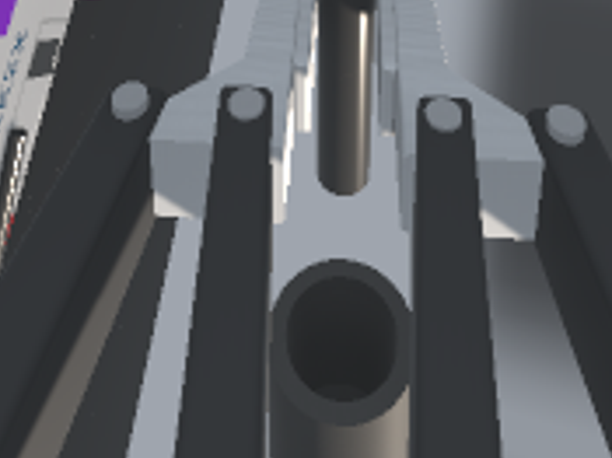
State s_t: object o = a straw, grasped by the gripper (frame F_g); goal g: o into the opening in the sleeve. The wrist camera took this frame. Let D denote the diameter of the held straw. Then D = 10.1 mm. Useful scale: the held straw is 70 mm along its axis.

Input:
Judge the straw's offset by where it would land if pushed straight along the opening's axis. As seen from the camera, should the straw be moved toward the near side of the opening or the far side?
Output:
near
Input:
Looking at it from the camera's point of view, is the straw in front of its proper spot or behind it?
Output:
behind
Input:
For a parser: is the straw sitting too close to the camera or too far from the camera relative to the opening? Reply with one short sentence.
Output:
It is too far from the camera.
